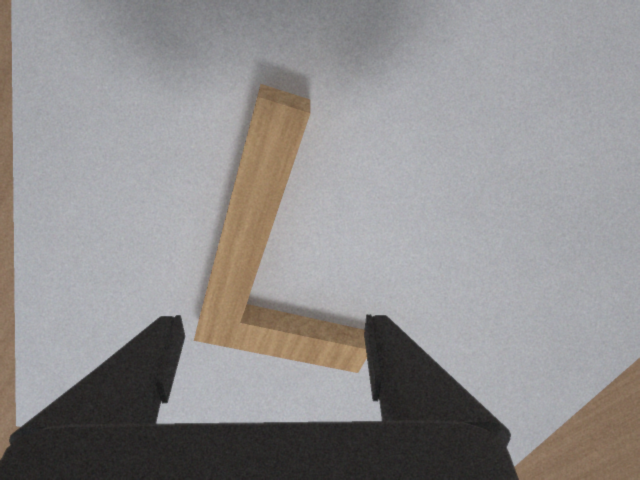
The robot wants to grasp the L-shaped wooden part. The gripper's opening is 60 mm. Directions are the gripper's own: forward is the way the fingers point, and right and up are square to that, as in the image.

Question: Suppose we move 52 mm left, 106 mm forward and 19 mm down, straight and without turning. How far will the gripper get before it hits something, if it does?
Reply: About 85 mm

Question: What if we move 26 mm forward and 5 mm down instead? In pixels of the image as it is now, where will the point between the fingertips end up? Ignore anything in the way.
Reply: (278, 283)

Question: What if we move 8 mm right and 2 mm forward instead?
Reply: (298, 319)

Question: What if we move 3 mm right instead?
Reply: (284, 324)

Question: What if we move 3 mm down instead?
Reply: (275, 331)

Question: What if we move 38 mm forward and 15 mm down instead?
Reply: (280, 282)

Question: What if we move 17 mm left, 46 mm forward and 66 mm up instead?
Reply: (222, 78)

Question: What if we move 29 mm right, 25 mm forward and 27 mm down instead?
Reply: (351, 325)

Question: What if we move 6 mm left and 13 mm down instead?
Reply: (258, 351)
